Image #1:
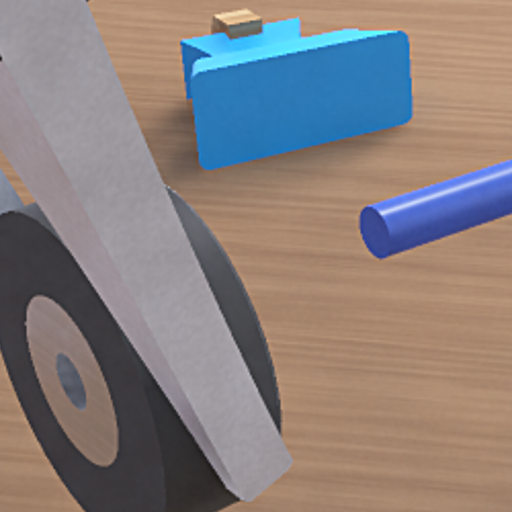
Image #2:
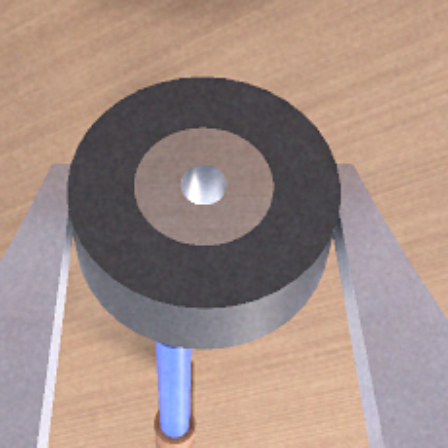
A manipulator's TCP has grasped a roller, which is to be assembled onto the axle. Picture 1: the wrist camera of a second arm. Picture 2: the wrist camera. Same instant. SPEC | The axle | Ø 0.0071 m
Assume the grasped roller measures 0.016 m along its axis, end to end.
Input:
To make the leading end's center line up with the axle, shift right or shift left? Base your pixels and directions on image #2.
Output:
Left

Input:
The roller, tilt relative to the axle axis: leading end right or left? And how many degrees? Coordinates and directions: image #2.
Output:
Right, 0.2°

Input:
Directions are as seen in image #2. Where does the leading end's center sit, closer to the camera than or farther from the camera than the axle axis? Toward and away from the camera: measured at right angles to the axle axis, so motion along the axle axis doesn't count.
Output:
Farther

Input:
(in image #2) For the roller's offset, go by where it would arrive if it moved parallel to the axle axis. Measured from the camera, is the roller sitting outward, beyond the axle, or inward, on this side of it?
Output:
Outward

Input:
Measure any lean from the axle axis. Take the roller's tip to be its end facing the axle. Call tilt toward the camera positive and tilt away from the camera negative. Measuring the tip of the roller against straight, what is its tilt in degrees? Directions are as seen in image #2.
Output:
+3.1°

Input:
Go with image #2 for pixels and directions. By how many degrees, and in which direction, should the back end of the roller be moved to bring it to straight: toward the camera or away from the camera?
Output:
3.1°, toward the camera
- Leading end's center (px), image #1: [189, 333]
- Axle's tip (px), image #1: [374, 232]
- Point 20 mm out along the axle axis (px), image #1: [238, 278]
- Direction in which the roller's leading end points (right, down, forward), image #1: [0.73, -0.33, 0.60]
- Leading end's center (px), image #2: [202, 234]
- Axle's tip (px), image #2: [173, 330]
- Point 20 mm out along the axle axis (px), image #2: [172, 288]
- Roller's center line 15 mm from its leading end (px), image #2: [203, 187]
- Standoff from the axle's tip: 24.9 mm
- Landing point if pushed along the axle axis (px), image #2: [199, 292]
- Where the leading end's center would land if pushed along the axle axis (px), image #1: [356, 275]
